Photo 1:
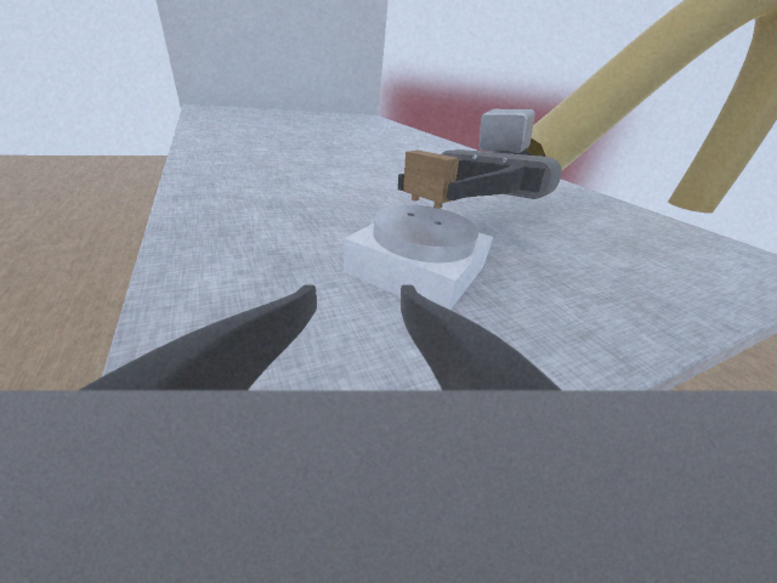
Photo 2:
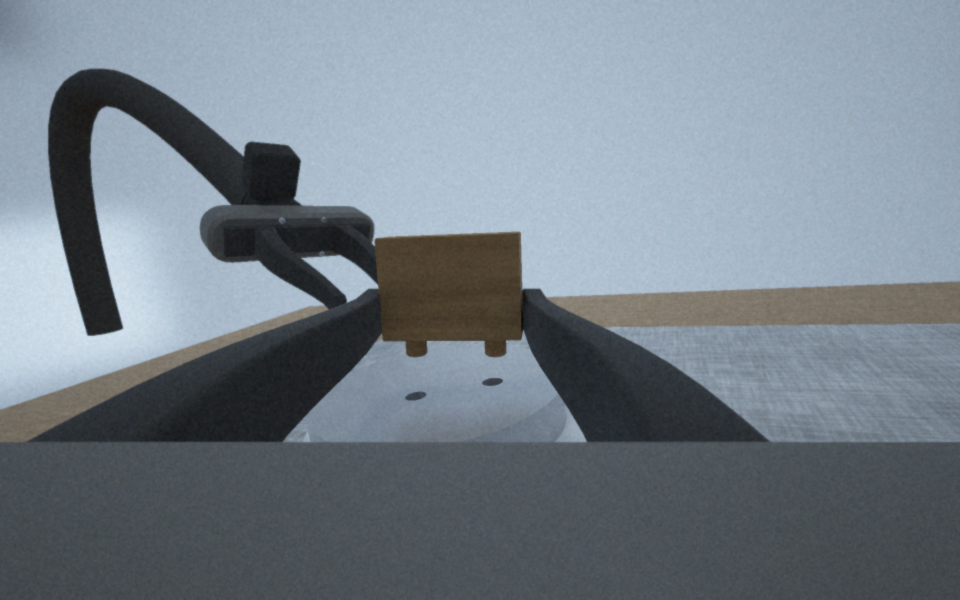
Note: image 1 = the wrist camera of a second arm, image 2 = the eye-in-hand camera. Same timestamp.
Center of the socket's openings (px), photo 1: (424, 218)

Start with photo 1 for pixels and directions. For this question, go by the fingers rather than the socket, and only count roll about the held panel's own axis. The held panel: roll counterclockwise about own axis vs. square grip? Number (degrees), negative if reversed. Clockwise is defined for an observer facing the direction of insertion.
-8
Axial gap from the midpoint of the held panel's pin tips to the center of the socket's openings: 13 mm

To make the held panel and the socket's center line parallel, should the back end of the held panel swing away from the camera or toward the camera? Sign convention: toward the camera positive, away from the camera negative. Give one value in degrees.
1
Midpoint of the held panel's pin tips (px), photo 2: (455, 354)
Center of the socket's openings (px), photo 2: (454, 388)

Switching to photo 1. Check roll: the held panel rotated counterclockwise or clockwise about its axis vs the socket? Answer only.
Clockwise

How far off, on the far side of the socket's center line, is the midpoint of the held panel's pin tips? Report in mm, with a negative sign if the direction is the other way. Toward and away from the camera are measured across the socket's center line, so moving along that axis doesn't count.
3

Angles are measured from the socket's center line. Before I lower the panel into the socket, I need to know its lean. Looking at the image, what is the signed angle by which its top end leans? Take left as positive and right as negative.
5°

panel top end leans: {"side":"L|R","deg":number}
{"side":"L","deg":5}
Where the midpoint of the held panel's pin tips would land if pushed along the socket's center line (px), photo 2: (460, 390)
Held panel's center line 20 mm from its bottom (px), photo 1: (428, 180)
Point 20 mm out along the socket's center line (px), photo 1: (428, 196)
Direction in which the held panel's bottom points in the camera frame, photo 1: [-0.02, 0.84, 0.54]
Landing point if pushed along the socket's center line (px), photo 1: (423, 217)
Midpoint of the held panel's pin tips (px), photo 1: (426, 203)

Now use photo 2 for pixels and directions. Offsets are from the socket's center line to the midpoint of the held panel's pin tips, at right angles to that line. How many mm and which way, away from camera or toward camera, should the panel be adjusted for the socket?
2 mm away from the camera.

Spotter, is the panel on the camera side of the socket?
Yes
